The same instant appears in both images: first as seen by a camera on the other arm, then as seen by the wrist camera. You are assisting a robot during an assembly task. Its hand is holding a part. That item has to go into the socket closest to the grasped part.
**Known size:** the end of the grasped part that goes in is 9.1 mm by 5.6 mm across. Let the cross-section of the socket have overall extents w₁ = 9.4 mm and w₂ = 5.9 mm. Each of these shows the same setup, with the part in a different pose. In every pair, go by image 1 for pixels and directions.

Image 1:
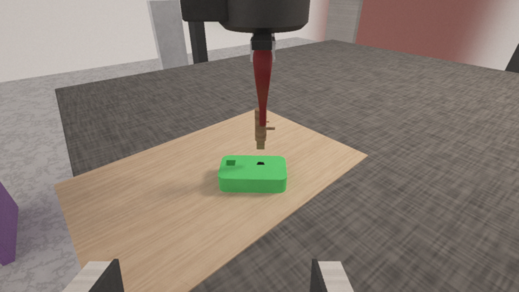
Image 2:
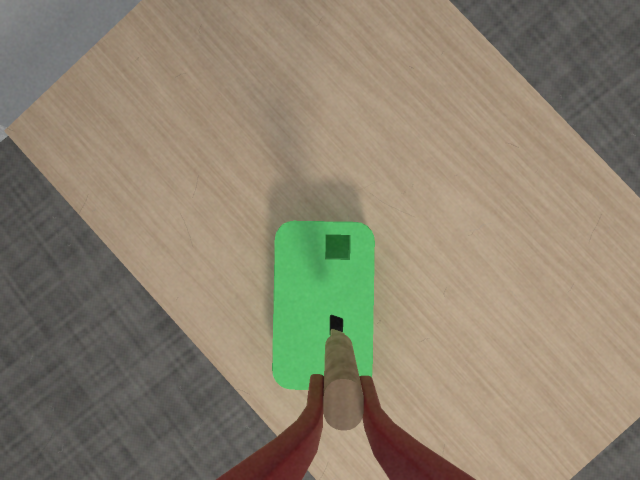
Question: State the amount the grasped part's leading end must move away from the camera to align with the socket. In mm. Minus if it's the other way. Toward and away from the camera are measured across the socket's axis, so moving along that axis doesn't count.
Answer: 0
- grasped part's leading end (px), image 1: (260,148)
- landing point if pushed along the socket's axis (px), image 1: (260,163)

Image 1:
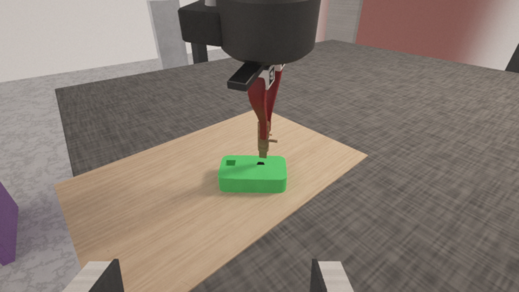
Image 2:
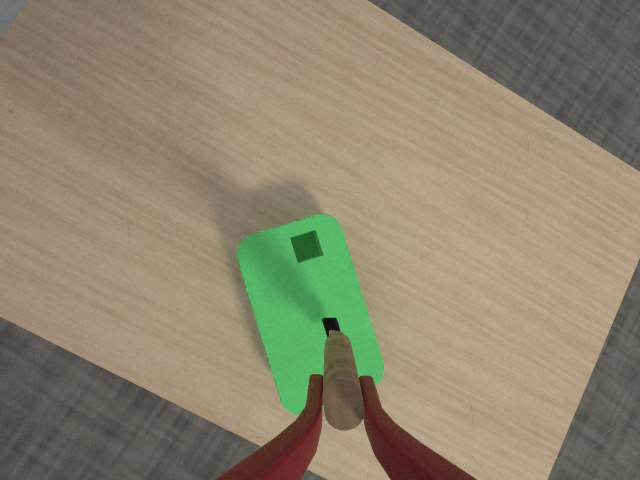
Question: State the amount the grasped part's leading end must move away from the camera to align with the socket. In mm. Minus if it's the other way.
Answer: 0
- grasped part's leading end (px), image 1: (263,156)
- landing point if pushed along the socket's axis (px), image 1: (263,163)

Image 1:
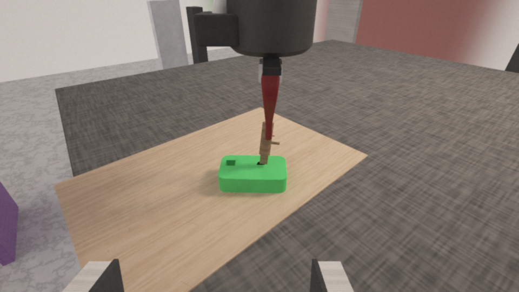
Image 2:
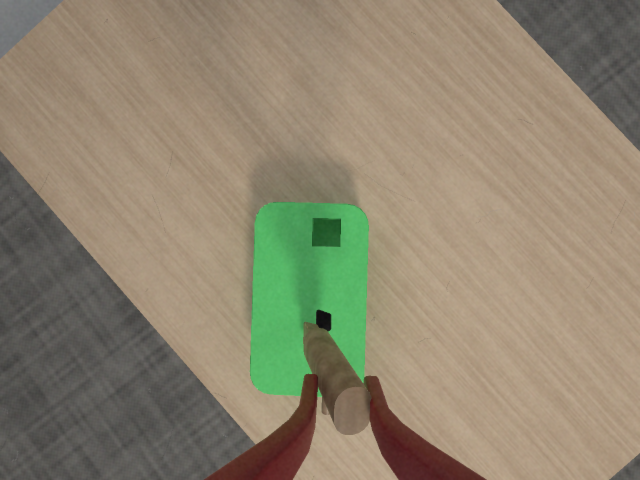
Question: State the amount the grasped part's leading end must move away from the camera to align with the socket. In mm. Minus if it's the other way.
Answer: 5
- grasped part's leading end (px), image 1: (263,163)
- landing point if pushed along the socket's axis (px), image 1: (263,165)

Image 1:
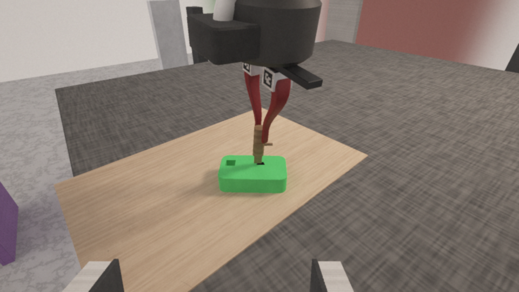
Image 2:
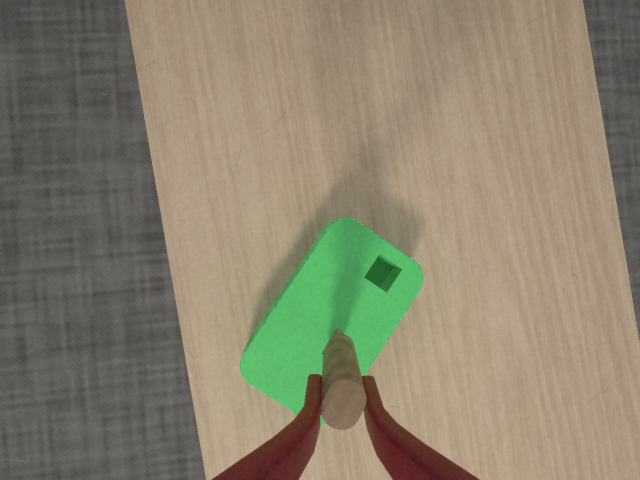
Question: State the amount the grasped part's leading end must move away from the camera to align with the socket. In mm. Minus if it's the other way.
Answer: 1
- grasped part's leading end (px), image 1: (257,161)
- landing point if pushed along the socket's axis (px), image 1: (257,164)
